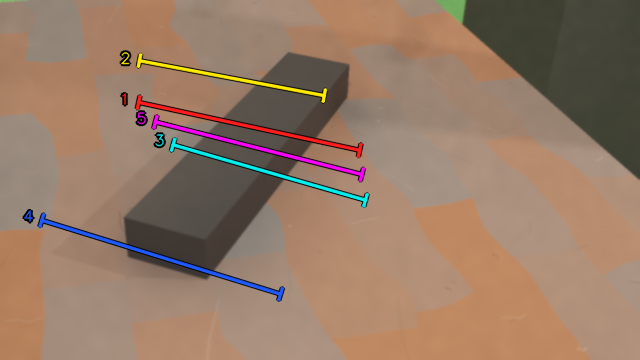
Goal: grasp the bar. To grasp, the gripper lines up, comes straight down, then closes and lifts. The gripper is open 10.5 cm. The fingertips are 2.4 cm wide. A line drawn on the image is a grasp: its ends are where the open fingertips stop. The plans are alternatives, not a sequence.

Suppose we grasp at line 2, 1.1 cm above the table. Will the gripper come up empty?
Yes.

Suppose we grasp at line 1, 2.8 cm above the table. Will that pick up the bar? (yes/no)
no
